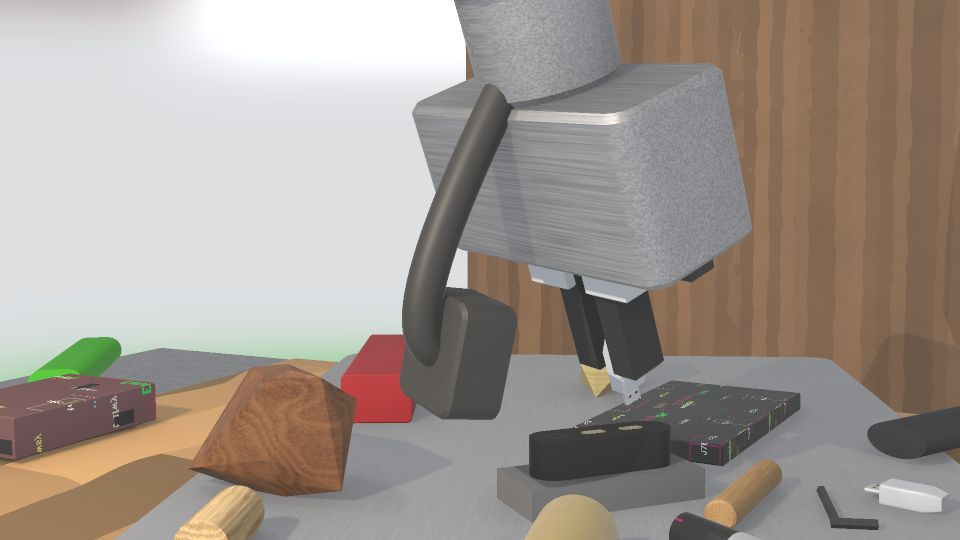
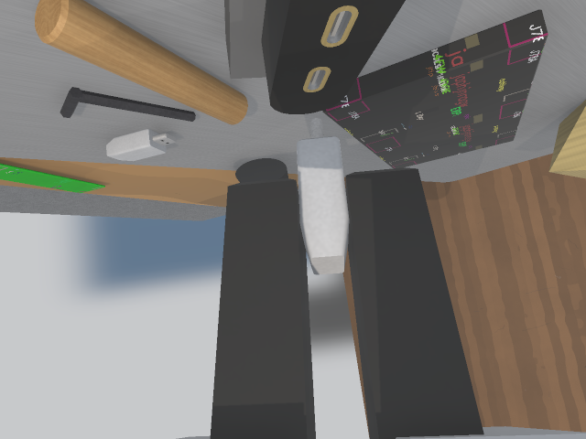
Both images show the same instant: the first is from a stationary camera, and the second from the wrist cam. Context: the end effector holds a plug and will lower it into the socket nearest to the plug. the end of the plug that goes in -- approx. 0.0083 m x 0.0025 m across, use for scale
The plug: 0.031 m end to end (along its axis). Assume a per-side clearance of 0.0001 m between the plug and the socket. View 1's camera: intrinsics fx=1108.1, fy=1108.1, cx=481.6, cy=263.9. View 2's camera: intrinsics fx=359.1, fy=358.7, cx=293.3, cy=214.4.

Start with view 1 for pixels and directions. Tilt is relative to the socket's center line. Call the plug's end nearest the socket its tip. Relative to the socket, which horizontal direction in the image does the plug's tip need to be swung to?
Left

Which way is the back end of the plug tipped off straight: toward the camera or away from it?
The back end is tipped toward the camera.

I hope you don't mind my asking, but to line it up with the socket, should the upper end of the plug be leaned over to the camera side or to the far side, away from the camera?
Far side

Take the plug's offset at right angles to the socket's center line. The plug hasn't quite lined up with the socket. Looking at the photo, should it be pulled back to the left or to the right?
It should be pulled back to the left.

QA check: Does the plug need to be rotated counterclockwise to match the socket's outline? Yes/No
No

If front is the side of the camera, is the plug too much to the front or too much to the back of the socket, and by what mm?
Too much to the front, 1.5 mm.

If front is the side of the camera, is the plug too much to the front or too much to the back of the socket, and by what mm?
Too much to the front, 1.5 mm.
